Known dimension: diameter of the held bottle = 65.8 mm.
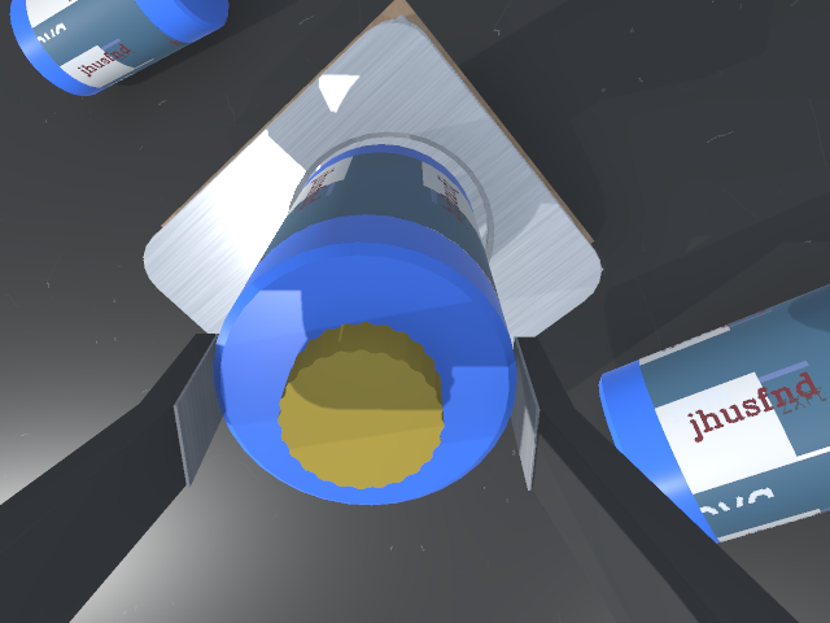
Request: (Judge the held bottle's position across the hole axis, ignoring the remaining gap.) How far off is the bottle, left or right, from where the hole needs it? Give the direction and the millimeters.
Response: 2.3 mm left

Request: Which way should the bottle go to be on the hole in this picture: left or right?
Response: right

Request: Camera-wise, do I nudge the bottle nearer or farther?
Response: farther

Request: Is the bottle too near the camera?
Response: Yes
